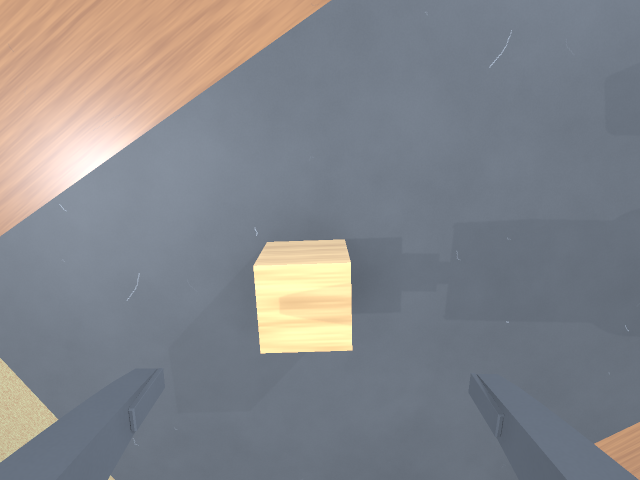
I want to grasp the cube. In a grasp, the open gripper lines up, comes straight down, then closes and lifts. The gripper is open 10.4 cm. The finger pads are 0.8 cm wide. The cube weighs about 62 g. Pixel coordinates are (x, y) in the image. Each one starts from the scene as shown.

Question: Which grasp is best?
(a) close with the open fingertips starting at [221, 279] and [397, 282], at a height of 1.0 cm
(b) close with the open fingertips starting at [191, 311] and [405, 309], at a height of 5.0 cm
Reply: (a)

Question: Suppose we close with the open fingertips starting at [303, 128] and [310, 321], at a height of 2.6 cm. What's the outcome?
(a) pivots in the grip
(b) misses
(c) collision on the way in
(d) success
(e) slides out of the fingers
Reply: c

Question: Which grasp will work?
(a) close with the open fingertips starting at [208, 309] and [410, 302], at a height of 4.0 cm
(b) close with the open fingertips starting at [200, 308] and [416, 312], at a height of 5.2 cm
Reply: (a)

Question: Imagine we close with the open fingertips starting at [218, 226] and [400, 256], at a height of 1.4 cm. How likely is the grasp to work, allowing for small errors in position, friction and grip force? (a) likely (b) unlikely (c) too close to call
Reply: c
